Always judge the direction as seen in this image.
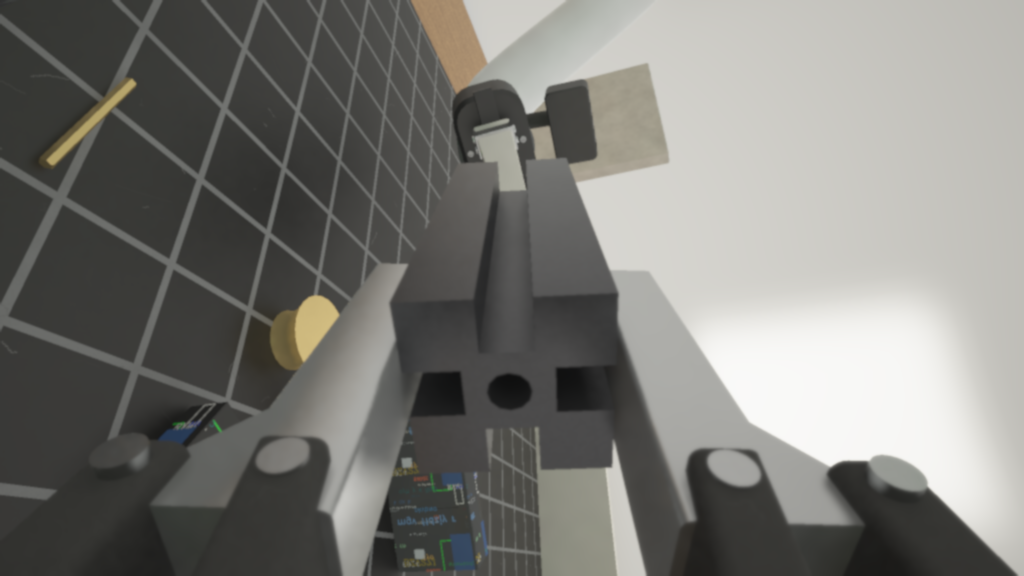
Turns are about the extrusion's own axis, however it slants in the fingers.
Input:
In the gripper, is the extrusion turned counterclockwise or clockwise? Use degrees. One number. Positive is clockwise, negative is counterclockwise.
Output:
-4.6

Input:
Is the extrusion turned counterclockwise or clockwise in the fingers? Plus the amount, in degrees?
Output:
4.6 degrees counterclockwise
